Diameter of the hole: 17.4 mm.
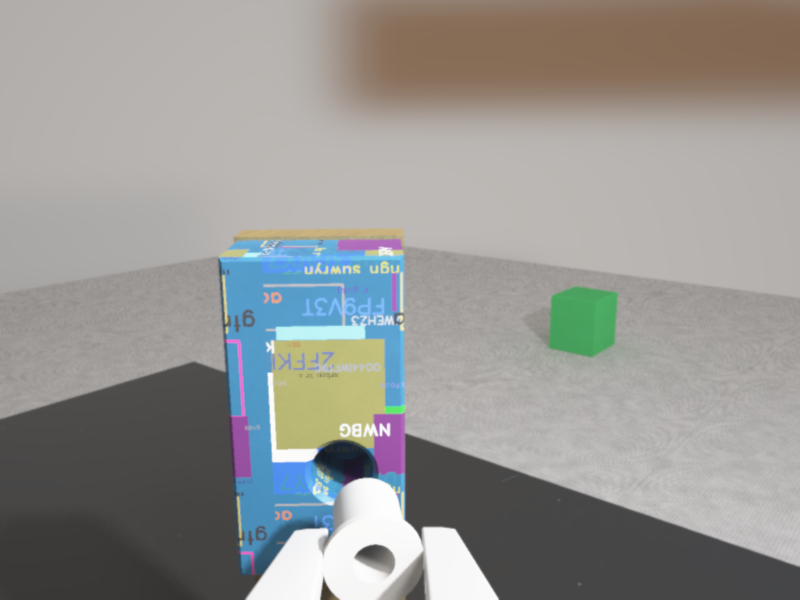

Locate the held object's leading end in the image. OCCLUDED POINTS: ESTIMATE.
(365, 508)

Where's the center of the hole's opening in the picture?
(341, 473)

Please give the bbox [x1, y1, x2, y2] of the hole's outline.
[310, 444, 373, 502]

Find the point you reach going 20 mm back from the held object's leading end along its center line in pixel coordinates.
(372, 554)

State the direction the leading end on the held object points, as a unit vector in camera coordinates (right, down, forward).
[-0.12, -0.23, 0.97]

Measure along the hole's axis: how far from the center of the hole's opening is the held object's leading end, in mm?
18.0 mm

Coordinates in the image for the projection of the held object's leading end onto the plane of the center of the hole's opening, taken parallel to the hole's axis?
(366, 474)

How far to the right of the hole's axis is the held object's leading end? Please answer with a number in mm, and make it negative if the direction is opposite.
6.8

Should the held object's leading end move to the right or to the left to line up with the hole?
Left

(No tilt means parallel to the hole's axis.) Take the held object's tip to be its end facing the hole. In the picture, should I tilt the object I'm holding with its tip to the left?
No

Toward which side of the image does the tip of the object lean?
Left
